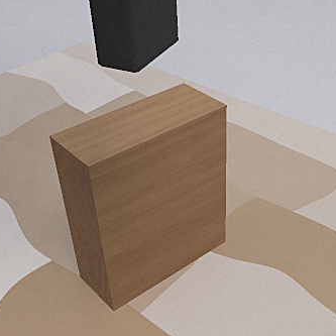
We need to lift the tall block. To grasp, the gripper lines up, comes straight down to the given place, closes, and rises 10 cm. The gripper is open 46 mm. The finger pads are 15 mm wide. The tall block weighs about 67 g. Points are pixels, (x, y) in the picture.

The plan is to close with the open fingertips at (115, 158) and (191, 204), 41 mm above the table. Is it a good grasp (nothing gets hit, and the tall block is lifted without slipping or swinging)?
Yes.
